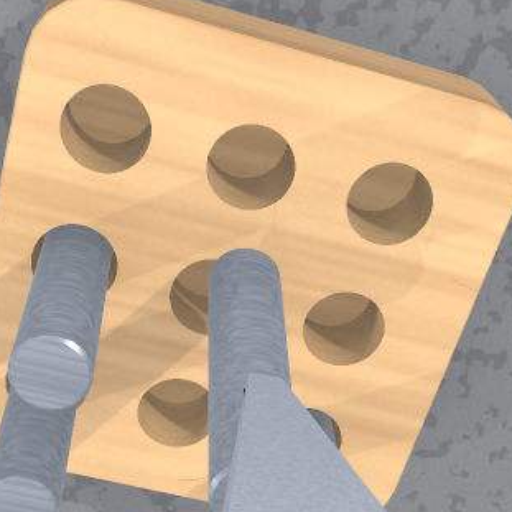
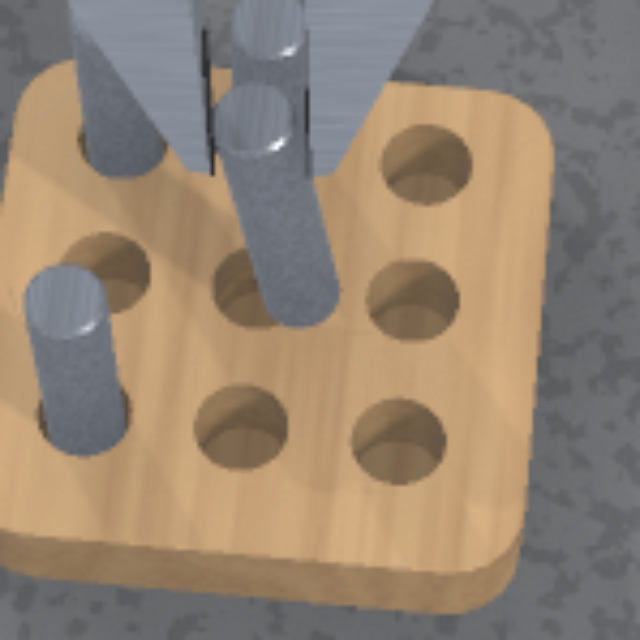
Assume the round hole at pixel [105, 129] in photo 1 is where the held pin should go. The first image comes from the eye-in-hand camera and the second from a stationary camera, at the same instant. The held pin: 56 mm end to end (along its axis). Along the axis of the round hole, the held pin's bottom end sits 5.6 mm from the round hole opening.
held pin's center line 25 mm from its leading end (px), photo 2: (281, 220)
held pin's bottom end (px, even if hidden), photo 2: (302, 295)
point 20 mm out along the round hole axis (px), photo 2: (429, 102)
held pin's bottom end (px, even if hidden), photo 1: (244, 278)
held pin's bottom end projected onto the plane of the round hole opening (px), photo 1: (243, 264)
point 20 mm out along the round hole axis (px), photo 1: (97, 169)
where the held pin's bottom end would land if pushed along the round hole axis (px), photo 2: (302, 311)
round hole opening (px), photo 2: (426, 164)

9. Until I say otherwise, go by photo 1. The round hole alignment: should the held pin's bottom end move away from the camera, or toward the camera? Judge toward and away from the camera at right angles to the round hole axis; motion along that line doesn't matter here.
toward

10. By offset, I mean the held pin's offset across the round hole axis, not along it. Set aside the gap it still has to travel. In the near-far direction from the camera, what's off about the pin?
It's too far from the camera.
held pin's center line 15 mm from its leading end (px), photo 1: (246, 326)

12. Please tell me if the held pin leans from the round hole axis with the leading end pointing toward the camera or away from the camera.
toward

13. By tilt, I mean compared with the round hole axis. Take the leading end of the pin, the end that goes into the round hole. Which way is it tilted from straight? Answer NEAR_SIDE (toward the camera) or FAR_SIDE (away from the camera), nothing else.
NEAR_SIDE

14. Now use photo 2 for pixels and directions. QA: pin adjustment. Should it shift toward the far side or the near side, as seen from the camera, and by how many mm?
Far side, 26.8 mm

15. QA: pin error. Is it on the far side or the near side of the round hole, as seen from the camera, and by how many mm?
Near side, 26.8 mm

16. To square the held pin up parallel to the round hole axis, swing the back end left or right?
right

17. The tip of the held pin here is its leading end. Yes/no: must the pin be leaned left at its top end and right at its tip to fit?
no

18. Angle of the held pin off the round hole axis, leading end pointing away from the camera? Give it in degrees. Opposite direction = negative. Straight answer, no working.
0
